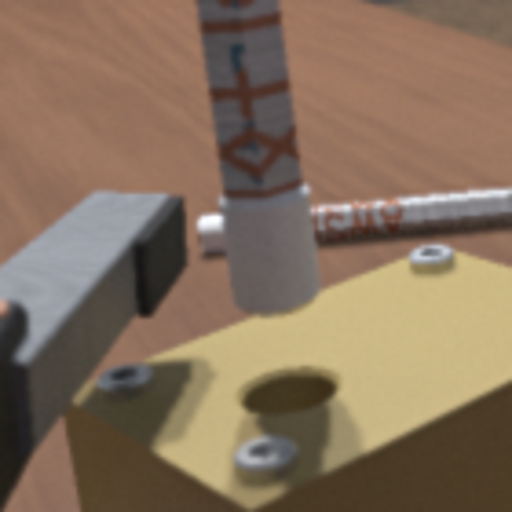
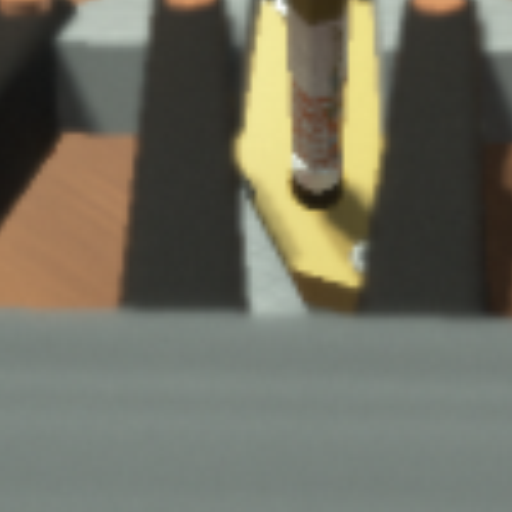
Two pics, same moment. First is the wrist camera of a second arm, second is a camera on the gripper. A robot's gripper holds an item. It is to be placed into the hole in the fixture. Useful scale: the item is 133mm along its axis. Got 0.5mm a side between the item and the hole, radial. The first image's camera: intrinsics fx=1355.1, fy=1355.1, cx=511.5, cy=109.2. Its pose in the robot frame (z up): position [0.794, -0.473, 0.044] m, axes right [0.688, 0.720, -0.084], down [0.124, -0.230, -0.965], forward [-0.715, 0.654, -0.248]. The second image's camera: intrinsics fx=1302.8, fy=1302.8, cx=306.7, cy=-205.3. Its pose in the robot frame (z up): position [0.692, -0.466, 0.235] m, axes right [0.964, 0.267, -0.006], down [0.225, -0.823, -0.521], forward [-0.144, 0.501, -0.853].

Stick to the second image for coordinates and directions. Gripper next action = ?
It's lined up and straight, so slide it straight in.
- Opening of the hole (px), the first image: (289,389)
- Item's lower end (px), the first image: (278,303)
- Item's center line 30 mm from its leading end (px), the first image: (241,32)
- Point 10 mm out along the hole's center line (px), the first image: (277,305)
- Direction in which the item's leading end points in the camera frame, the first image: [0.08, 0.97, 0.25]
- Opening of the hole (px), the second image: (317,182)
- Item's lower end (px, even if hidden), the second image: (318,167)
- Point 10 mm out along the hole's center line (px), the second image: (317,168)
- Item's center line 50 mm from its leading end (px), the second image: (318,78)
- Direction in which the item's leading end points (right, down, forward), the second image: [0.01, 0.52, 0.85]
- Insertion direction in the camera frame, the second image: [0.01, 0.52, 0.85]
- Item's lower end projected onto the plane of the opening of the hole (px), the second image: (317,181)
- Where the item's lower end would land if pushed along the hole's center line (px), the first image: (290,389)
